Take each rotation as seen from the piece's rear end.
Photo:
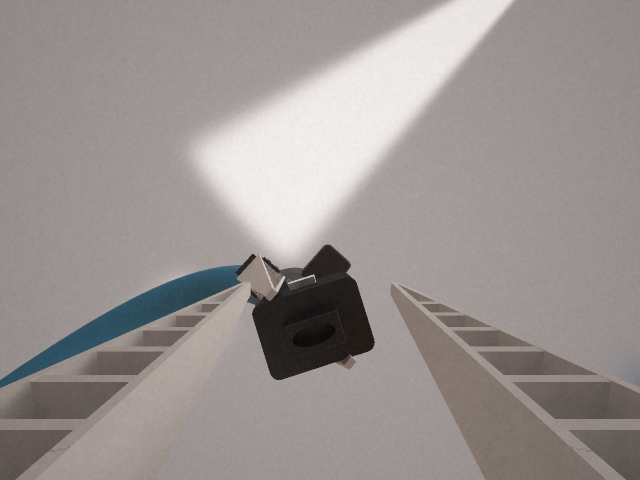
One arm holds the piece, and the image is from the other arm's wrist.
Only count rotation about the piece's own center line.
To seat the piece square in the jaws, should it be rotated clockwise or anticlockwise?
Clockwise
